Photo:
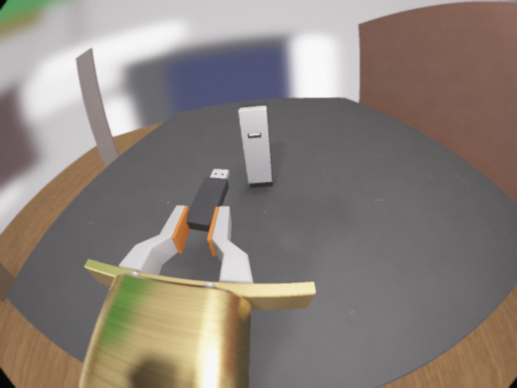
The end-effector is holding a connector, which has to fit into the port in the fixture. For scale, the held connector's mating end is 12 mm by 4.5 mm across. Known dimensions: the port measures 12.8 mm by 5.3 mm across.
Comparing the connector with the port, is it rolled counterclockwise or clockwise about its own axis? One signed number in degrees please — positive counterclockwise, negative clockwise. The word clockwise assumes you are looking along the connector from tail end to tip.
-5
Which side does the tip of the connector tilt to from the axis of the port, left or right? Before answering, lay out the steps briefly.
Tip at (221, 171)
50 mm back along its center line: (199, 224)
If it were straight, that would be at (206, 215)
The difference has a component of 6.4 px left
At about 1.69 px/mm, that's 6.4 / 1.69 = 3.8 mm
Its tail end leans asin(3.8 / 50) = 4° that way, so its tip points right
Final answer: right
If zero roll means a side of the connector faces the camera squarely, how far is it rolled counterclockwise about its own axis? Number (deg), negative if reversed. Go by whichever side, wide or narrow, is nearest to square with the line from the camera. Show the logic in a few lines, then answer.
Across its tip, its midline runs from (214, 171) to (229, 172)
Square to the camera, that would run from (214, 168) to (228, 174)
So it's rolled about 27° counterclockwise
Final answer: 27
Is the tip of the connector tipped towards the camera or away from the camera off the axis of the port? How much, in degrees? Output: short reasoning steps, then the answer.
If it were straight, the connector would be seen about 31° from end-on
It's seen about 44° from end-on
Its tail end leans 44 - 31 = 13° away from the camera, so its tip points towards the camera
Final answer: towards, 13°
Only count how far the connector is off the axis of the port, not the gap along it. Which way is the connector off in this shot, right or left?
It's off to the left.
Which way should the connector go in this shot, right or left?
It should go right.
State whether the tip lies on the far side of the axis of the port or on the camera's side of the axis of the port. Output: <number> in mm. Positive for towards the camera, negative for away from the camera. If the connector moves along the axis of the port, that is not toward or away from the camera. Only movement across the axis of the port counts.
-19.8
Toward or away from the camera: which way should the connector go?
Toward the camera
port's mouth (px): (254, 135)
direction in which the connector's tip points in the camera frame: [0.13, -0.69, 0.71]
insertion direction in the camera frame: [0.00, -0.56, 0.83]
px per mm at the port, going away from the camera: 1.0
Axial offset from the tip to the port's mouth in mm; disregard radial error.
Can't tell exactly at this size: roughly 30 to 49 mm. A closer look would settle it.
